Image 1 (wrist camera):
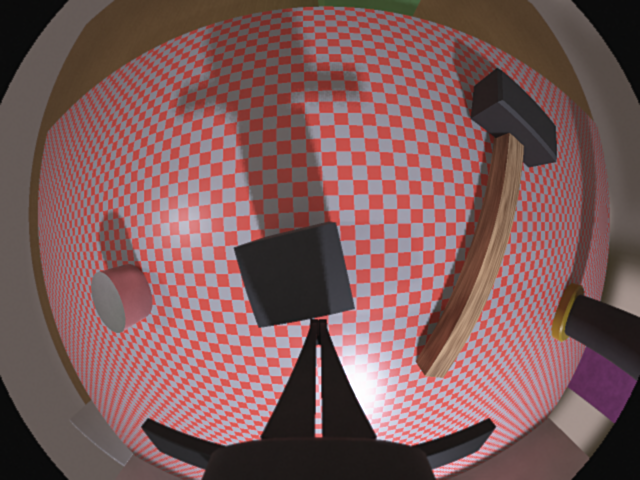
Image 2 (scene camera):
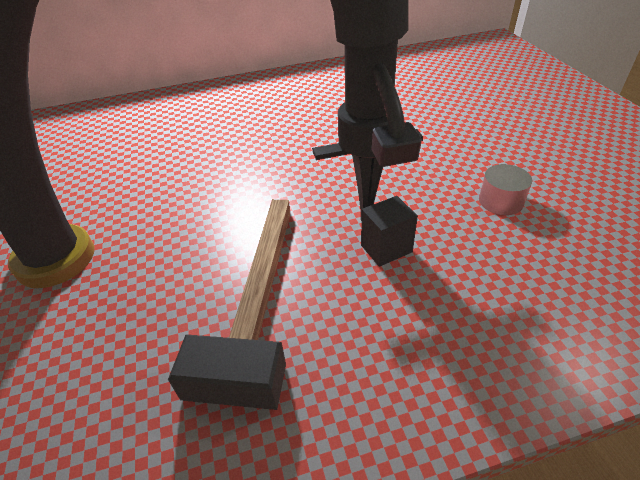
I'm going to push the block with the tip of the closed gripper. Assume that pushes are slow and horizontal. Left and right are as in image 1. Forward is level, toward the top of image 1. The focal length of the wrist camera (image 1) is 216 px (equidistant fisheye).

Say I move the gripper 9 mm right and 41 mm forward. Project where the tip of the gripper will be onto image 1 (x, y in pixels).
[332, 268]

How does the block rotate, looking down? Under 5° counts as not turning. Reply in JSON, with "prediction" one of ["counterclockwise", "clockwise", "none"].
{"prediction": "counterclockwise"}
